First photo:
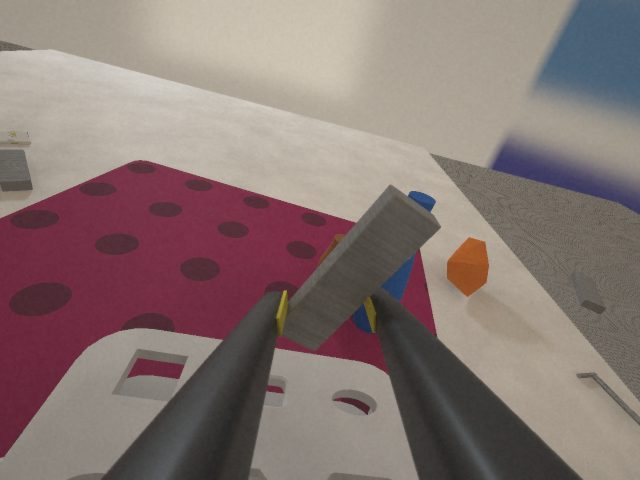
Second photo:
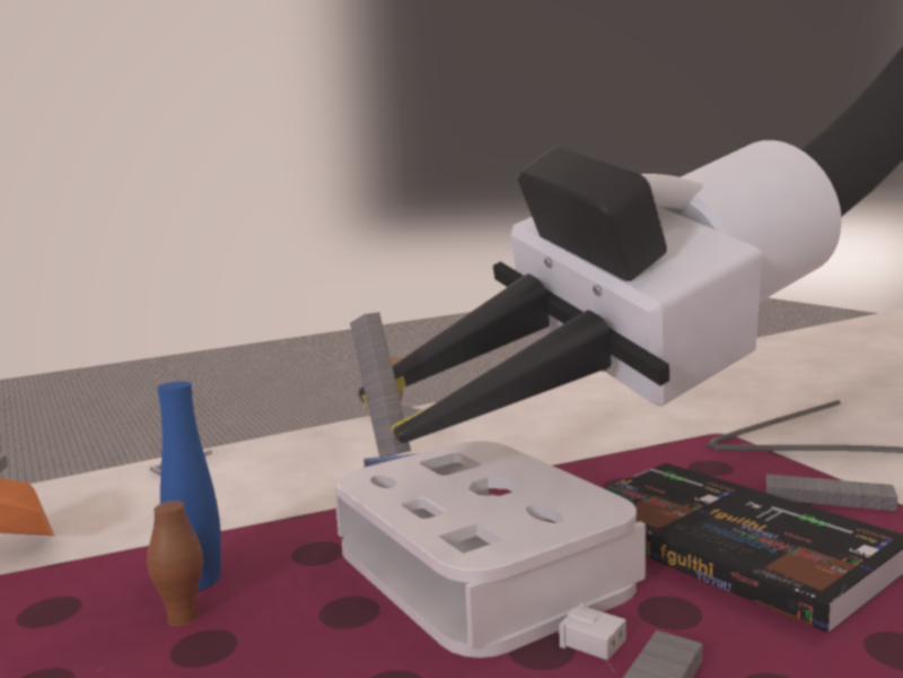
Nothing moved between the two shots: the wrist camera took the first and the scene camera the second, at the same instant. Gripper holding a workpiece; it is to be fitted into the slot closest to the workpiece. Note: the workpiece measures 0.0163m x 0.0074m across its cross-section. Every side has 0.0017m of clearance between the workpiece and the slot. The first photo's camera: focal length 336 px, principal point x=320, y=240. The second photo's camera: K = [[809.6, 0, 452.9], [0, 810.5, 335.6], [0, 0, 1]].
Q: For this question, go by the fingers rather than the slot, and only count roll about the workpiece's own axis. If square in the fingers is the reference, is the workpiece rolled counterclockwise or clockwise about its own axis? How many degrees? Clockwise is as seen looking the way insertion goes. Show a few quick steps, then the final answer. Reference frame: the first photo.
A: Across its tip, its midline runs from x=274, y=323 to x=315, y=343
Square in the fingers, that would run from x=274, y=323 to x=315, y=343
So it's rolled about 0°
Answer: 0°
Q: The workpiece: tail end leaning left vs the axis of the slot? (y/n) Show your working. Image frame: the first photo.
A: Tip at x=295, y=333
50 mm back along its center line: x=395, y=226
If it were straight, that would be at x=333, y=200
The difference has a component of 68.0 px right
At about 3.75 px/mm, that's 68.0 / 3.75 = 18.1 mm
Its tail end leans asin(18.1 / 50) = 21° that way, so its tip points left
Answer: No
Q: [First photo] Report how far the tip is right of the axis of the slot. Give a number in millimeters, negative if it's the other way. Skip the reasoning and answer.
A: +7.4
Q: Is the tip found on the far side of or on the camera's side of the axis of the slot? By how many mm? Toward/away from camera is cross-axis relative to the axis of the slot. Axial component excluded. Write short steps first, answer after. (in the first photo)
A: The first photo: tip at x=295, y=333, slot at x=257, y=388
The second photo: tip at x=395, y=454, slot at x=422, y=507
Let g be the gap along the axis, d the offset away from the first photo's camera, and s the offset to the right in the first photo
s ≈ 7.4 mm
In the first photo it looks 18.5 mm out along the axis: 0.57 g + 0.82 d - 0.04 s = 18.5
In the second photo it looks 21.6 mm out along the axis: 0.92 g - 0.15 d + 0.37 s = 21.6
Solving: g = 21.8 mm, d = 7.8 mm
Answer: Far side, 7.8 mm
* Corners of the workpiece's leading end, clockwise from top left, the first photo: x=275, y=315, x=315, y=334, x=315, y=351, x=272, y=332
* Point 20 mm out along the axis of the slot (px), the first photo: x=267, y=350
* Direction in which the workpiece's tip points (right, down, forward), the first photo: [-0.58, 0.70, 0.42]
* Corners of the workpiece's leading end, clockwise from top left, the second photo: x=378, y=458, x=394, y=454, x=411, y=450, x=395, y=454
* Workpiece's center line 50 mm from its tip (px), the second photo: x=368, y=335
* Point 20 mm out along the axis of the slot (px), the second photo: x=420, y=460
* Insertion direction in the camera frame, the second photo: [0.04, 0.98, 0.20]
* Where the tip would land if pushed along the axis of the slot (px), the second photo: x=398, y=505
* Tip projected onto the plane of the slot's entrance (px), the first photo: x=283, y=374
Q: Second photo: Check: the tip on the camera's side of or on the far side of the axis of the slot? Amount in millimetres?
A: Far side, 4.1 mm
